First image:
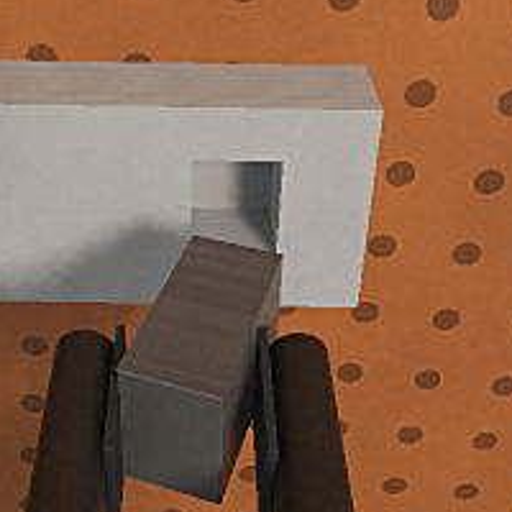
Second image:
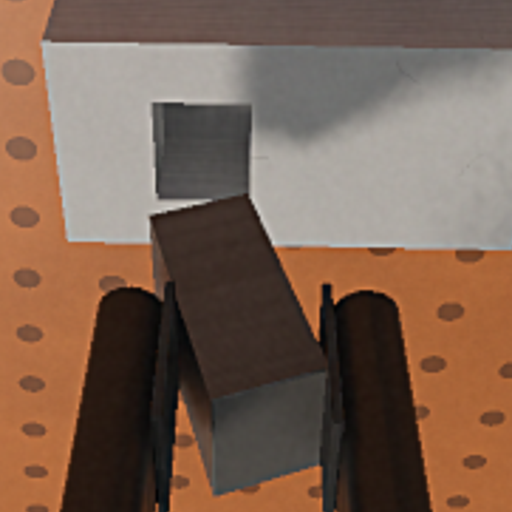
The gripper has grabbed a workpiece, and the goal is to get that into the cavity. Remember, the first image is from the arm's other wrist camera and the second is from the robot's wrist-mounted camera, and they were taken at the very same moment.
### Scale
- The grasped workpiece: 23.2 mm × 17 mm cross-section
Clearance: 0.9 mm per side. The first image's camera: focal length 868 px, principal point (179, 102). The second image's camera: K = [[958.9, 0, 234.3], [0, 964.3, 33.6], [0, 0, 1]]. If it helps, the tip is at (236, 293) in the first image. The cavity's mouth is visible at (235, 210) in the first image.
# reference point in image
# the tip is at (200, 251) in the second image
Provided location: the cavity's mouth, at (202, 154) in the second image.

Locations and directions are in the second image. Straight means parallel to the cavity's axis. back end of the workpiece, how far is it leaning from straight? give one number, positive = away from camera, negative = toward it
-1.6°

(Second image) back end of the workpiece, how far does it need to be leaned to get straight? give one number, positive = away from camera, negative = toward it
+1.6°

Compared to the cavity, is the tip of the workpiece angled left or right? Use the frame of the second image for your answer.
Left.

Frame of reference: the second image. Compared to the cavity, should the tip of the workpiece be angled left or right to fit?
Right.

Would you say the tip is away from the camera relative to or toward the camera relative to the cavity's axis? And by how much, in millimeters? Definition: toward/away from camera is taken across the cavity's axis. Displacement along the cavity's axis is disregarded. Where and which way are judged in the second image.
Toward, 0.9 mm
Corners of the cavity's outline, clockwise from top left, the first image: (192, 160), (283, 161), (276, 258), (190, 257)
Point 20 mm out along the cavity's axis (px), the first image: (239, 270)
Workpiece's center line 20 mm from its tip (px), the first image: (202, 366)
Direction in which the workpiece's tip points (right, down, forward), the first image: [0.34, -0.44, 0.83]
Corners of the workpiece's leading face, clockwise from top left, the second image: (148, 213), (247, 191), (247, 286), (155, 309)
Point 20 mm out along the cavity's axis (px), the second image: (197, 230)
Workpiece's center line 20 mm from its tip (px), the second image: (235, 344)
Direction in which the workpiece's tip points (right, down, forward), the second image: [-0.30, -0.54, 0.79]
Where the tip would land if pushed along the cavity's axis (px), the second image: (206, 151)
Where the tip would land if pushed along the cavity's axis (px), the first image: (231, 213)
